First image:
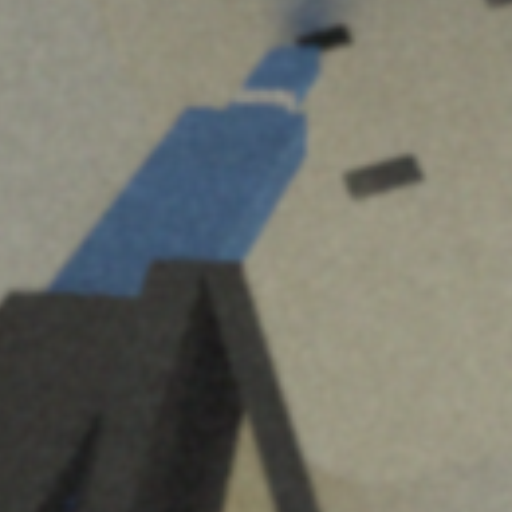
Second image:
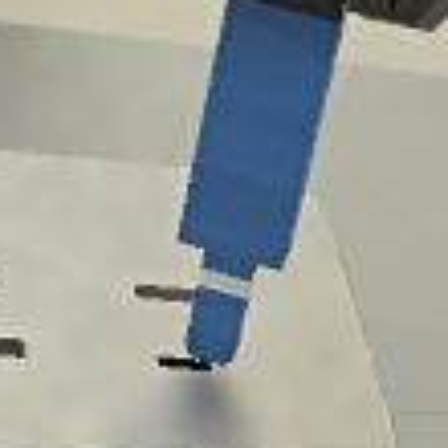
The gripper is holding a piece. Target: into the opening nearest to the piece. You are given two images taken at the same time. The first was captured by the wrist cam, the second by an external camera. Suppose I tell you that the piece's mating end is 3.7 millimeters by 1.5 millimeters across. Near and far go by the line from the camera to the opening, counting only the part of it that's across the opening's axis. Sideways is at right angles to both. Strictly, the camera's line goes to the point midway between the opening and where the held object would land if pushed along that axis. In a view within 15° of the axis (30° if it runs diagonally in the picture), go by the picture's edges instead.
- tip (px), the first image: (298, 54)
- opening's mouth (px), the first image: (324, 40)
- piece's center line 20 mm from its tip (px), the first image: (181, 226)
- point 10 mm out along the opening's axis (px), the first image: (282, 141)
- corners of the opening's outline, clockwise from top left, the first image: (293, 38), (346, 21), (355, 43), (302, 59)
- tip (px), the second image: (208, 357)
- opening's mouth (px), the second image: (184, 363)
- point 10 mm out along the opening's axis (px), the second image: (207, 239)
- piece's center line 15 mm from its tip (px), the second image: (247, 186)
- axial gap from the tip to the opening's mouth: 0.7 mm
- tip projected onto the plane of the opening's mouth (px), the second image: (207, 365)
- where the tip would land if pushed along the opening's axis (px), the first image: (301, 47)
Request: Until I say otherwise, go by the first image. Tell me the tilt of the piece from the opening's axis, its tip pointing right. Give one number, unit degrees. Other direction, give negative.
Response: +6
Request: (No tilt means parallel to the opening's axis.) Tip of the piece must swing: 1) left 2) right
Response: 1
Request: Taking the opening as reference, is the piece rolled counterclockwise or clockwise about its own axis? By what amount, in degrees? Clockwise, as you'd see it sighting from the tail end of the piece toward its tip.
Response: 19° clockwise
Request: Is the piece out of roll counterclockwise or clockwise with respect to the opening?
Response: clockwise
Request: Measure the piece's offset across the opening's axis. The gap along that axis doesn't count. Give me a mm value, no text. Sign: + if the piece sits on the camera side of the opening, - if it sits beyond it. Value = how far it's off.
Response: -1.1
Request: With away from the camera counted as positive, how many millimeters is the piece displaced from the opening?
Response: 1.1 mm
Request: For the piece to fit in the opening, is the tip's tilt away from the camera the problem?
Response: Yes
